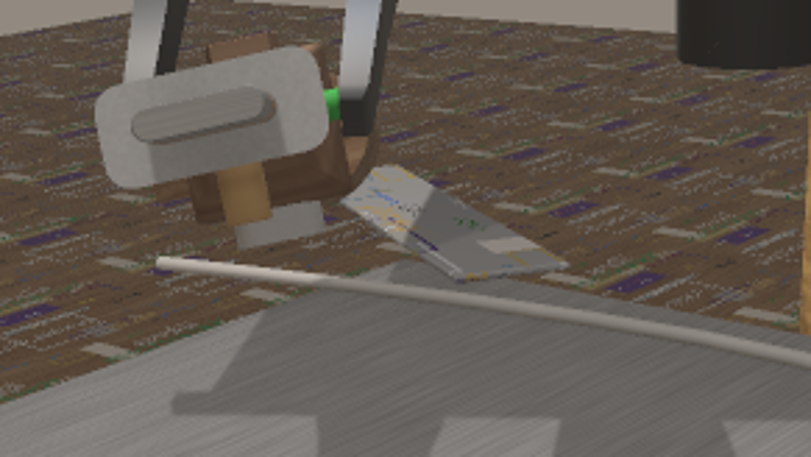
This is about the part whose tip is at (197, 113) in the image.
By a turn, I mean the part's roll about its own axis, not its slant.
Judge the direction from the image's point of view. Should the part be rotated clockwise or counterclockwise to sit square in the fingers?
clockwise

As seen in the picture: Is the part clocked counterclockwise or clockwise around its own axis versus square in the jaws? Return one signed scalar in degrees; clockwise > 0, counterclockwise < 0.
-11
